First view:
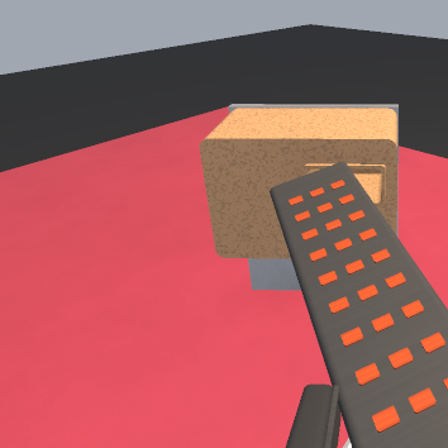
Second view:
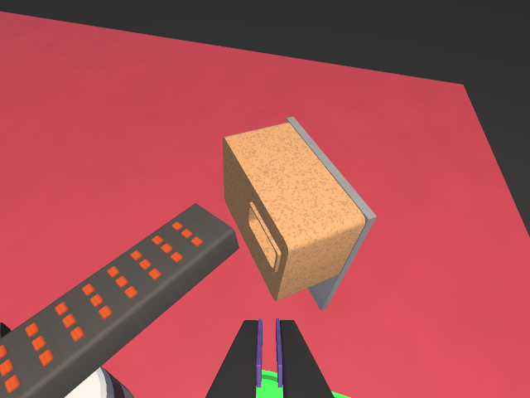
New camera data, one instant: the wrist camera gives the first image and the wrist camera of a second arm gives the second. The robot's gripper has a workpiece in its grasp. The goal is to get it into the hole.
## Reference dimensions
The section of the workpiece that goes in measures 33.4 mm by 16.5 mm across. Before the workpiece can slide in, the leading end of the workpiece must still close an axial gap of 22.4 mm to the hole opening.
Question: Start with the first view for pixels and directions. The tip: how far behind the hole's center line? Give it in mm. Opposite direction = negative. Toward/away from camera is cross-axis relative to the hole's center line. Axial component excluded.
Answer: -5.6
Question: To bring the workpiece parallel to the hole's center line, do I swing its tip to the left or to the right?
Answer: Right
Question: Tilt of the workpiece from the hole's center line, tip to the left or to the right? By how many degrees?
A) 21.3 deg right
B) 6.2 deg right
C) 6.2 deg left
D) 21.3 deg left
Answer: D
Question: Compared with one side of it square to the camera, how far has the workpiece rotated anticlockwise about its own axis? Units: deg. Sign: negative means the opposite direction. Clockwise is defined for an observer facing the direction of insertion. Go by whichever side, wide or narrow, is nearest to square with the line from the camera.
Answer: -6.9
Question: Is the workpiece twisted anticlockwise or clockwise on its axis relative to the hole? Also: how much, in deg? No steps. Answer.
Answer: 12.5 deg anticlockwise
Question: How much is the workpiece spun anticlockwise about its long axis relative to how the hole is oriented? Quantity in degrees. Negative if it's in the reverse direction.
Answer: +12.5
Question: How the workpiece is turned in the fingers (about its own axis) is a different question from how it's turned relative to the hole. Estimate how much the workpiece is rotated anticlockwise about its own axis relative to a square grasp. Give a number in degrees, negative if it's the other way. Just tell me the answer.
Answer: +11.8
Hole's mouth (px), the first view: (345, 186)
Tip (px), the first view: (313, 190)
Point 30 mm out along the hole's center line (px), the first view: (337, 219)
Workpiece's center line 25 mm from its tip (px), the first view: (328, 221)
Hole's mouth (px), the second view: (261, 237)
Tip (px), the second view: (216, 225)
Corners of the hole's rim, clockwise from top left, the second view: (249, 205), (276, 253), (273, 270), (248, 223)
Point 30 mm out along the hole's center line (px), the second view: (210, 255)
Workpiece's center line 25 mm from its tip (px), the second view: (178, 254)
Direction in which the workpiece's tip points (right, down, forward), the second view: [0.68, -0.54, 0.49]
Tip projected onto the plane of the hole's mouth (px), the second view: (254, 213)
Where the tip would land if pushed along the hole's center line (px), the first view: (320, 168)
